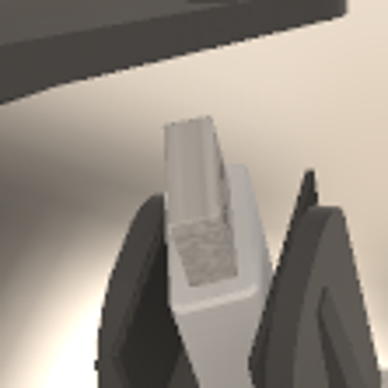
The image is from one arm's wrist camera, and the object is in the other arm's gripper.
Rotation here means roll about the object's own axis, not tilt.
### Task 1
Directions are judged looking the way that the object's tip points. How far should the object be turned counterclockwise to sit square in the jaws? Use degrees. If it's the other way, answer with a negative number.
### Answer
+20
